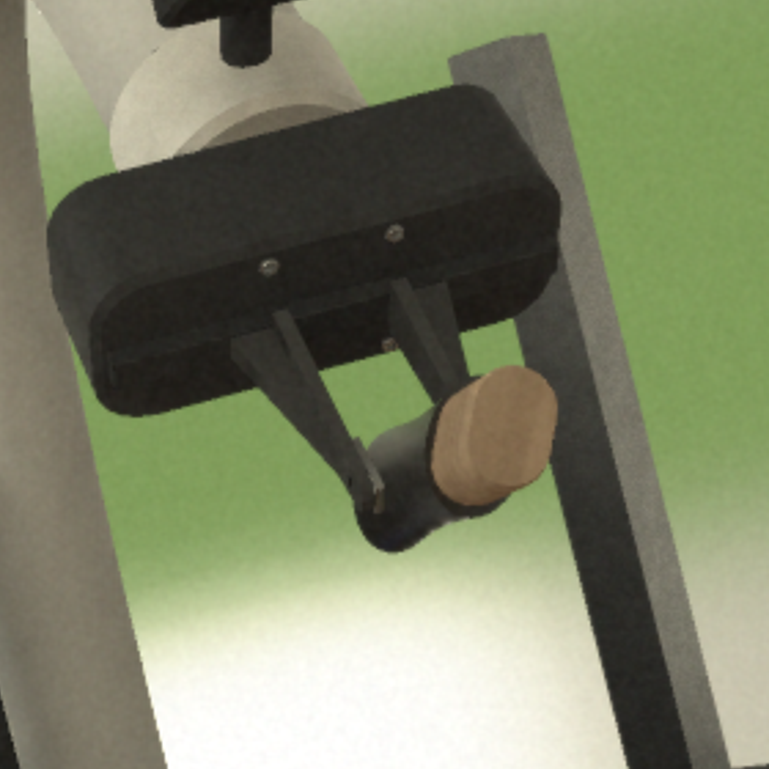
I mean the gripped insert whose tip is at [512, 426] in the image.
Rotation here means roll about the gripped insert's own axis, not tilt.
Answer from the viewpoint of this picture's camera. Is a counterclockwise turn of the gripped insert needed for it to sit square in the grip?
Yes
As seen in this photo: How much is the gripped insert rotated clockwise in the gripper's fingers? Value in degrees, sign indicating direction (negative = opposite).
27
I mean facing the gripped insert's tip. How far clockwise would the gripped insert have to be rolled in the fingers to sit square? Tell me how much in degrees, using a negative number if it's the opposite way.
-27
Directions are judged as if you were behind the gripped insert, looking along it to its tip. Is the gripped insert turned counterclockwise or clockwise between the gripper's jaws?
Counterclockwise
